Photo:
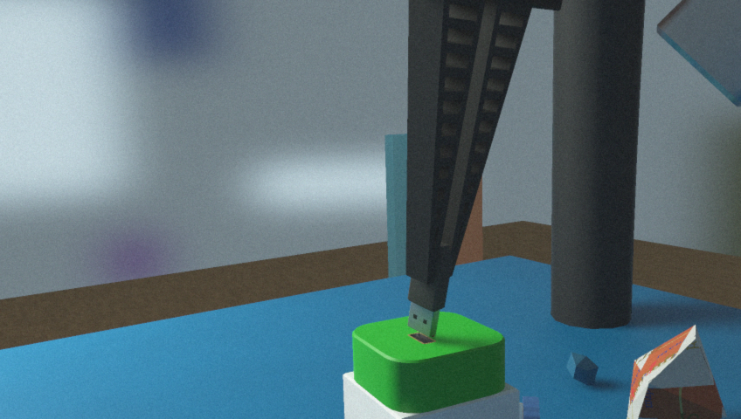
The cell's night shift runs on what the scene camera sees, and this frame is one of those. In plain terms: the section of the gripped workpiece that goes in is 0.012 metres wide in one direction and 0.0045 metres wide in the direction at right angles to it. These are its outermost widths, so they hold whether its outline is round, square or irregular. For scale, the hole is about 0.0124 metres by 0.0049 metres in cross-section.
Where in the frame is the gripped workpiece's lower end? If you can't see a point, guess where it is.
(421, 330)
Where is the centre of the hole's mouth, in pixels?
(421, 338)
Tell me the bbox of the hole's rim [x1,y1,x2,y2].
[409, 333, 434, 343]
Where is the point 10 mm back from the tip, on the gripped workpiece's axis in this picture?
(425, 308)
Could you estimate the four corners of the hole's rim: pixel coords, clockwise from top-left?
(409, 335), (419, 333), (434, 341), (424, 343)
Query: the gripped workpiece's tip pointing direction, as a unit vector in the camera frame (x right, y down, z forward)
[-0.13, 0.95, 0.29]
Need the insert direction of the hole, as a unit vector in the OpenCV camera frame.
[0.03, 0.99, 0.14]
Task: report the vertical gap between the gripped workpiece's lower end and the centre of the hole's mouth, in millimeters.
3.4
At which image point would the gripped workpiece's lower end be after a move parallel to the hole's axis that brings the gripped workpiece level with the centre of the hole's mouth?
(421, 338)
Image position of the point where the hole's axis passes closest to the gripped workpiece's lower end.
(421, 330)
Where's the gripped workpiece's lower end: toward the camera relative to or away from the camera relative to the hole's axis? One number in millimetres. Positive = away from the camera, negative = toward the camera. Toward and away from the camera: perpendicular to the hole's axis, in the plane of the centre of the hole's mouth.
0.0
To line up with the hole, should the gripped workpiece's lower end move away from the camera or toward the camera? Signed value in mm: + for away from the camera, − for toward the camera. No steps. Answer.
0.0
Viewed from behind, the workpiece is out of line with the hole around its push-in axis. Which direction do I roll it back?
Clockwise
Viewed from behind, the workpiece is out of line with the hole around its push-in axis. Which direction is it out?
Counterclockwise
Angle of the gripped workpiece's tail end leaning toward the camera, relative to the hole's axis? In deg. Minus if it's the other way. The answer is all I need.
8
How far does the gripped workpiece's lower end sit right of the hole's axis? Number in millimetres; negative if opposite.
0.0
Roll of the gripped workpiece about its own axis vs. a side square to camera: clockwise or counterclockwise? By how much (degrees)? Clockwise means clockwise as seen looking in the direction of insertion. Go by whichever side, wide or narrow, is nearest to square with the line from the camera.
35° clockwise
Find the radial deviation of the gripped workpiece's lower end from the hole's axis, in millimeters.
0.0
